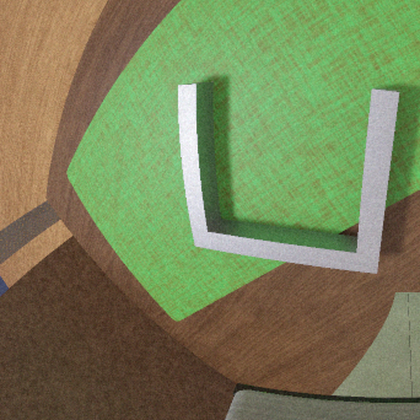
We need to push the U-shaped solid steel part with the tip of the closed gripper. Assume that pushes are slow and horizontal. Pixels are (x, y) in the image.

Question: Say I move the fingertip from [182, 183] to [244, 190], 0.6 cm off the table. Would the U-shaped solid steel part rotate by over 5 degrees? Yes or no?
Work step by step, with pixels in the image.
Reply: In the image, it goes mostly right.
The center of mass is at [279, 198]. Projected to the push's height, it's at [282, 195].
The push's line passes through the center of mass.
Pushing right, through the center of mass, slides it with almost no turn.
Answer: No
